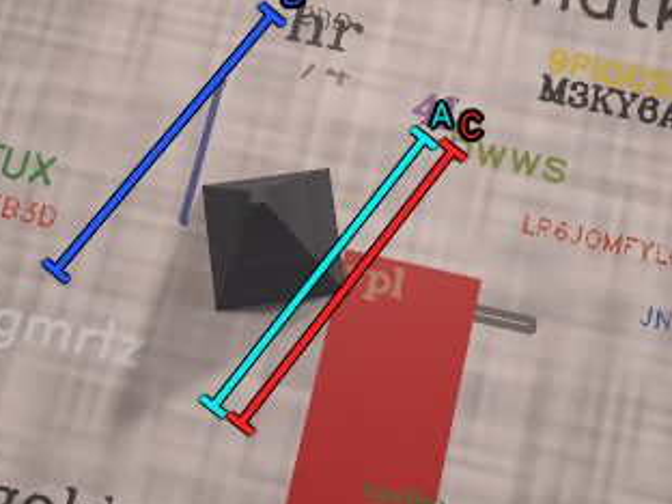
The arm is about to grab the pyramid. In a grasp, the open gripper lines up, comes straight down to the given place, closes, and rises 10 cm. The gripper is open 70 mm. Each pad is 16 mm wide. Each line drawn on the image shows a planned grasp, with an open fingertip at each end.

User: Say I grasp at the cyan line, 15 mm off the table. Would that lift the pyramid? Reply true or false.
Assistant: false
